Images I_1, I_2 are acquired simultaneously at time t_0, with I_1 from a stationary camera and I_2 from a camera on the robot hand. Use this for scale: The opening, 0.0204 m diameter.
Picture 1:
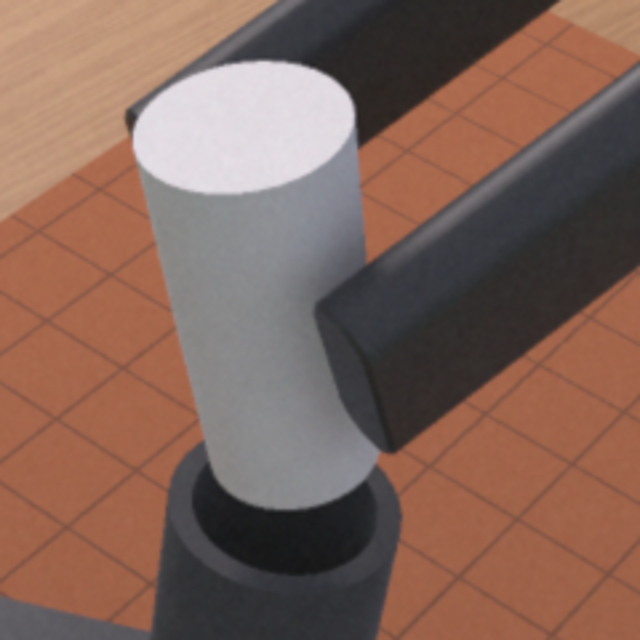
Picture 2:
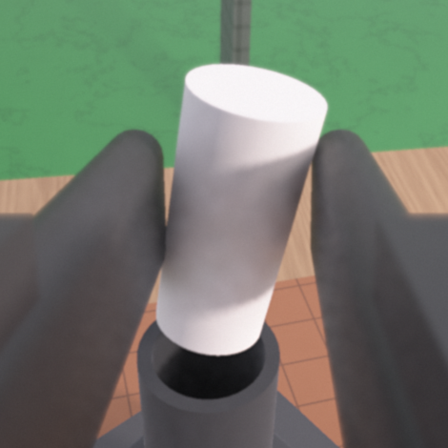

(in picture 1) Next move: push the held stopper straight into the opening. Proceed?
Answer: Not yet. Swing the held stopper's top 14° right, pivoting on its lower end. Then push it straight in.
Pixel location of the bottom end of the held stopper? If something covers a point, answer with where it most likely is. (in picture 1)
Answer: x=294, y=448
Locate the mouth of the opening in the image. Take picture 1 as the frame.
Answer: x=285, y=505
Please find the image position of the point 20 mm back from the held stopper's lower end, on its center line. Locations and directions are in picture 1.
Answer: x=271, y=304
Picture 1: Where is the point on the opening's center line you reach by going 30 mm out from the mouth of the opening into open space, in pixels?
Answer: x=321, y=296
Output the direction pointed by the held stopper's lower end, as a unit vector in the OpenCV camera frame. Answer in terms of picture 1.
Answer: [0.15, 0.76, 0.64]
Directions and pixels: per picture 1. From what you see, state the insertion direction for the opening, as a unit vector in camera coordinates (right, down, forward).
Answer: [-0.08, 0.75, 0.66]
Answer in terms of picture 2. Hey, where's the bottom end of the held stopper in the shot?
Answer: x=208, y=319
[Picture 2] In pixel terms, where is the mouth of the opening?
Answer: x=208, y=352
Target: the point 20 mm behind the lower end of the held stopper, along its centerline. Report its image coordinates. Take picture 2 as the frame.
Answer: x=229, y=220
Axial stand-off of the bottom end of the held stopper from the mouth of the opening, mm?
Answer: 9 mm
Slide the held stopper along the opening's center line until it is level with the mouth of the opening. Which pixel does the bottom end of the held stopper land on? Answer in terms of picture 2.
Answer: x=208, y=352
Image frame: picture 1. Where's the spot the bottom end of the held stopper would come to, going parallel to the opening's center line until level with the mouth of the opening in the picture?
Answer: x=285, y=505
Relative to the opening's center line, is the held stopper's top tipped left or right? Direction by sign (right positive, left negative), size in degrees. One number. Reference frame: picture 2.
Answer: 10
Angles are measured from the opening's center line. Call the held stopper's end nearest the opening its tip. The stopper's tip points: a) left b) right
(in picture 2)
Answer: a
